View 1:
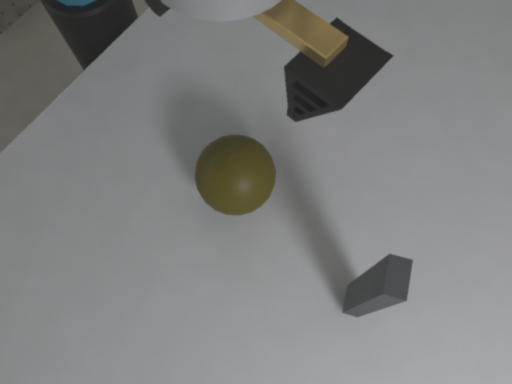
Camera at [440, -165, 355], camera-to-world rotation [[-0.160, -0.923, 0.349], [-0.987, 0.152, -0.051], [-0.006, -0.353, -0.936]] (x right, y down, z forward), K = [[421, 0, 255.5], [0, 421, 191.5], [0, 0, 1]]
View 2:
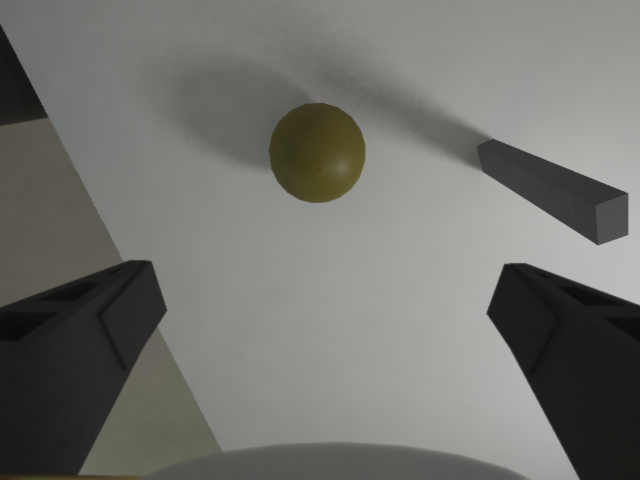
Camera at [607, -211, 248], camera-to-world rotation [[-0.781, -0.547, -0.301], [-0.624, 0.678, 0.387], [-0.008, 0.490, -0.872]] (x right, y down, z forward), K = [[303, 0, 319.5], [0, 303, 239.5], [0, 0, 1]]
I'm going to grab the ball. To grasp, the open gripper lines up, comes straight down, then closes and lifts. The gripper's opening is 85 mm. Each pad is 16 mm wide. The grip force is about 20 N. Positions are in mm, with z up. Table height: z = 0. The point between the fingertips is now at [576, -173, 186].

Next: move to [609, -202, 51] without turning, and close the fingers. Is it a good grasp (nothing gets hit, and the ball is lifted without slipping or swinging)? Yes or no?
No

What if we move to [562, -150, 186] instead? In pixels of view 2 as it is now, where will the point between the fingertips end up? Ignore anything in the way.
[313, 360]

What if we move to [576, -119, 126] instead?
[256, 279]

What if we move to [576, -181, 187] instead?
[345, 272]

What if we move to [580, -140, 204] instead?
[228, 412]
